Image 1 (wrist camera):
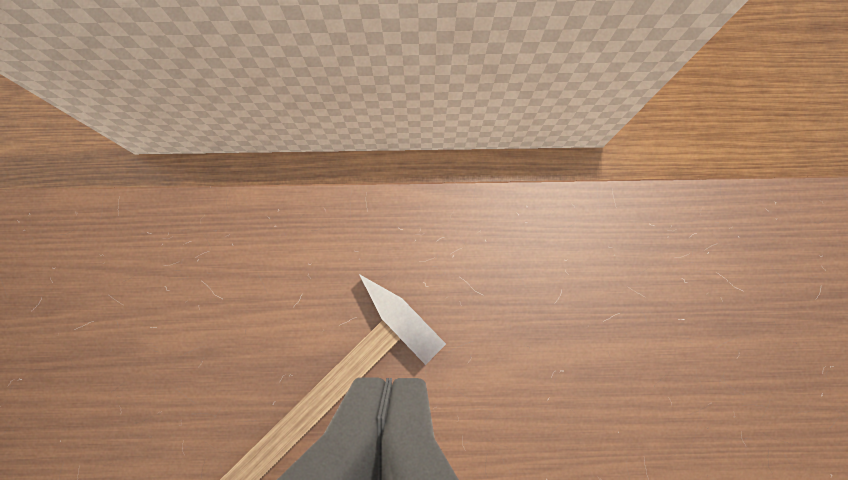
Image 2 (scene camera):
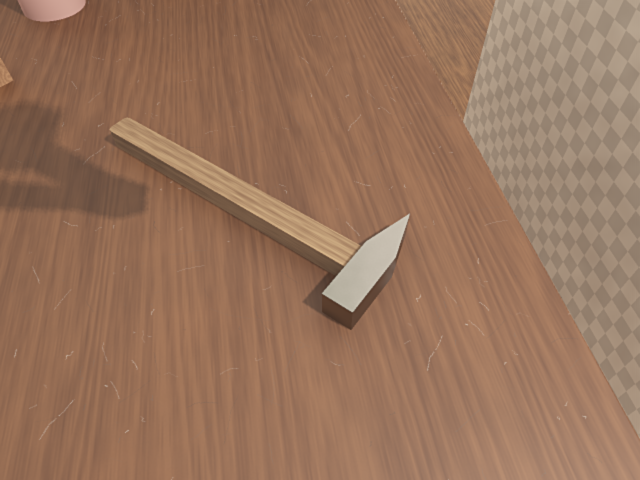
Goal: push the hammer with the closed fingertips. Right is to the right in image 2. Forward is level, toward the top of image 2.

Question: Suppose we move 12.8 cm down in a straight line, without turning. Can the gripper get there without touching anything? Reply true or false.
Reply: true
